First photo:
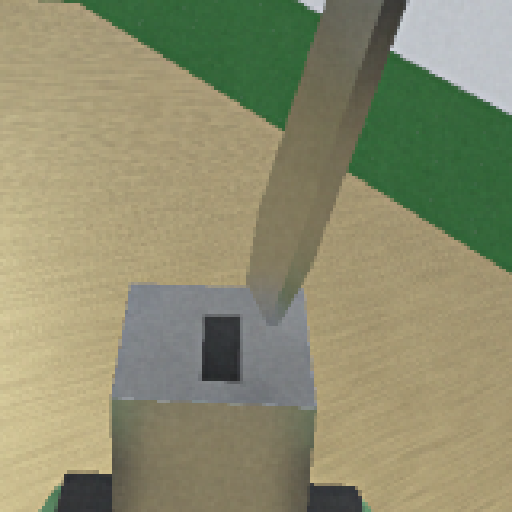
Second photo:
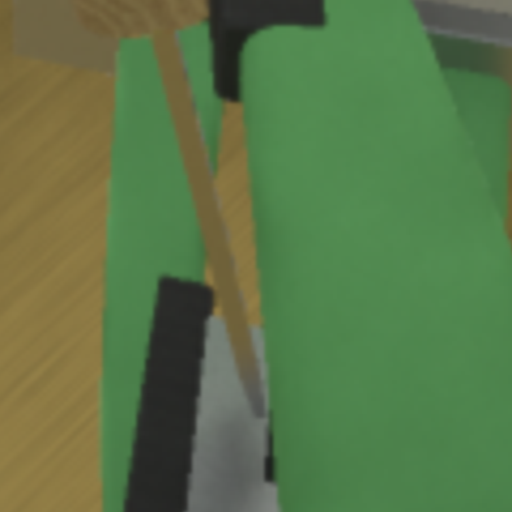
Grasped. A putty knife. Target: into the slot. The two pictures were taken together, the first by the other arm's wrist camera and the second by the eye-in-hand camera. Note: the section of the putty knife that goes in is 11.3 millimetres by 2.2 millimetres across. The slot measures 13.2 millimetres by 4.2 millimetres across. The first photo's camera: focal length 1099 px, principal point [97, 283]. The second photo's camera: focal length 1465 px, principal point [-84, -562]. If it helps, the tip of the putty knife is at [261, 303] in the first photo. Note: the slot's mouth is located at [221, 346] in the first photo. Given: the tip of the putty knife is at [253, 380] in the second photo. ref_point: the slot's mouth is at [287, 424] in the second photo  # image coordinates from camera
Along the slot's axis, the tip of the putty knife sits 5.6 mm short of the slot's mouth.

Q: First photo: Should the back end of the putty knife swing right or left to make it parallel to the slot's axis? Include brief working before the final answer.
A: Tip at [261, 303]
20 mm back along its center line: [320, 130]
If it were straight, that would be at [271, 123]
The difference has a component of 49.4 px right
At about 10.56 px/mm, that's 49.4 / 10.56 = 4.7 mm
Its back end leans asin(4.7 / 20) = 14° that way, so its tip points left
So: Left

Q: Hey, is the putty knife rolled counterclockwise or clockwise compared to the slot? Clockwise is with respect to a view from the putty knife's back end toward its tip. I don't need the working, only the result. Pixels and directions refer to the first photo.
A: Counterclockwise

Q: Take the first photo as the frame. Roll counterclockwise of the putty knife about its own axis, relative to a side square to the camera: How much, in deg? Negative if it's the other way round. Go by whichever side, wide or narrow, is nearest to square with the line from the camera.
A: +26

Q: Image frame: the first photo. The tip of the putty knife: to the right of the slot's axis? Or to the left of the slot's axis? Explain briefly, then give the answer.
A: Tip at [261, 303], slot at [221, 346]
Gap along the axis ≈ 5.6 mm
Pushed straight in, it lands at [258, 348]
Its miss has a component of 37.4 px right
Scale that way ≈ 9.36 px/mm
Offset = 37.4 / 9.36 = 4.0 mm
So: Right
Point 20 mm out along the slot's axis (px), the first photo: [227, 176]
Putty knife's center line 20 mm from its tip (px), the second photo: [217, 241]
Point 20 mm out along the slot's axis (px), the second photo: [301, 295]
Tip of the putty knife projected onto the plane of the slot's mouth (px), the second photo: [249, 414]
